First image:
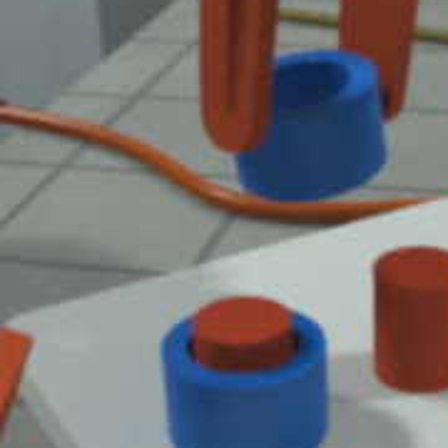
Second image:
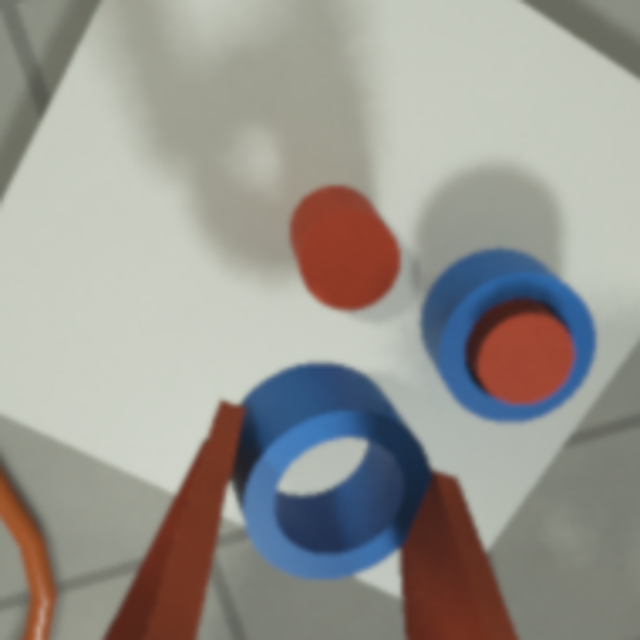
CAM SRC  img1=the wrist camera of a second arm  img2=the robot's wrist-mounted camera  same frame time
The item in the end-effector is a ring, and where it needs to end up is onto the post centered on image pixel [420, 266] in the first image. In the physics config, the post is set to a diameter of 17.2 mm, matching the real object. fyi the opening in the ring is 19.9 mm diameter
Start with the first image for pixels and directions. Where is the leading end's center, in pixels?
(312, 164)
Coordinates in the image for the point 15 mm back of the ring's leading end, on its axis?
(299, 95)
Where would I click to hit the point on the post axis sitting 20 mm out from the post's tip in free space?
(421, 165)
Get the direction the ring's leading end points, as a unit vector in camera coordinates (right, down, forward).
[0.20, 0.82, 0.53]
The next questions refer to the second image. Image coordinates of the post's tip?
(350, 262)
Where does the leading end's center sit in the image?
(310, 441)
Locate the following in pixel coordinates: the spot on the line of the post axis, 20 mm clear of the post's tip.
(368, 299)
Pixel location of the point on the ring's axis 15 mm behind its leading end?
(335, 489)
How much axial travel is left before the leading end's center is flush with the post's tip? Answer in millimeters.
12.4 mm
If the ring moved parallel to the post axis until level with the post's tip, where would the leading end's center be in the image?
(303, 410)
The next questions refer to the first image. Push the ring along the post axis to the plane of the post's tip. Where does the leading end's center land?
(314, 222)
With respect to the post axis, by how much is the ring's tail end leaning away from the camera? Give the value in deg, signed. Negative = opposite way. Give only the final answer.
-7
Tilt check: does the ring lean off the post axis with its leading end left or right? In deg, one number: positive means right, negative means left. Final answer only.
7
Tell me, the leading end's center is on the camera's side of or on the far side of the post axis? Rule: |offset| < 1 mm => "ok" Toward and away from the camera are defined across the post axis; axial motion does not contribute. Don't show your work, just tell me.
Far side
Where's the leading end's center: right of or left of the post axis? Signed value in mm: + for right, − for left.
-19.8
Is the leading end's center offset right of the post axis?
No
